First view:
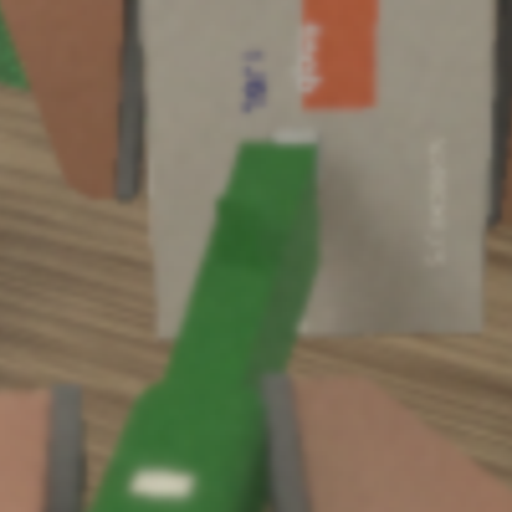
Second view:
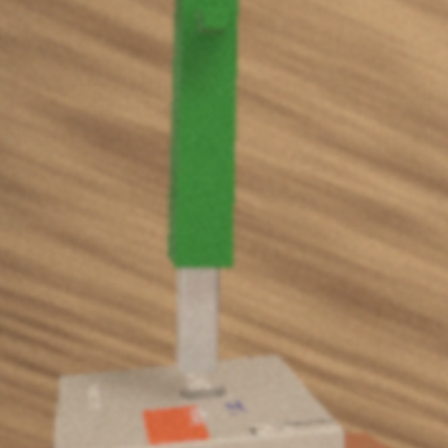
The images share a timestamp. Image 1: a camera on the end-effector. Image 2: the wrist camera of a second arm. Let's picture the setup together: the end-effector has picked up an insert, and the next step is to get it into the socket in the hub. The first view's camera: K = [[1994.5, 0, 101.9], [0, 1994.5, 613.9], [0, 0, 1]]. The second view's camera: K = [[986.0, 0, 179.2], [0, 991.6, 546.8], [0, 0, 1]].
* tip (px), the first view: [296, 156]
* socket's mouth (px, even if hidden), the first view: [287, 170]
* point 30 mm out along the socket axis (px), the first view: [279, 338]
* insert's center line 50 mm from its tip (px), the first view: [190, 485]
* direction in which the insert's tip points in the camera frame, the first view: [0.19, -0.53, 0.82]
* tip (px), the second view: [196, 368]
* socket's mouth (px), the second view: [202, 392]
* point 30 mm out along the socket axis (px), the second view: [179, 63]
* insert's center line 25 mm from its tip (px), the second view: [203, 87]
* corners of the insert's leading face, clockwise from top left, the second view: [175, 364], [212, 364], [217, 372], [178, 372]
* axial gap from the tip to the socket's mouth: 3.0 mm
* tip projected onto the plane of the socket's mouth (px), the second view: [198, 398]
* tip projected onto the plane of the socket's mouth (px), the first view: [296, 142]
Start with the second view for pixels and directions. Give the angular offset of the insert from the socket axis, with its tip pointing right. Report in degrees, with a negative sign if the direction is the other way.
-6
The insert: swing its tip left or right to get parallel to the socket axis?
right
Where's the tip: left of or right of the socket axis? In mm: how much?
left, 0.5 mm
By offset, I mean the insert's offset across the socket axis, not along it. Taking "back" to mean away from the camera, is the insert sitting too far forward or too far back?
too far forward
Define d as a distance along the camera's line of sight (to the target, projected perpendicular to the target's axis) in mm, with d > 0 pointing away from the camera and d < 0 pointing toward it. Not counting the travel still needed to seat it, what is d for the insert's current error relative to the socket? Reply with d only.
-2.2
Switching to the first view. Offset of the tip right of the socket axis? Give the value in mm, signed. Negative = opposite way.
0.6
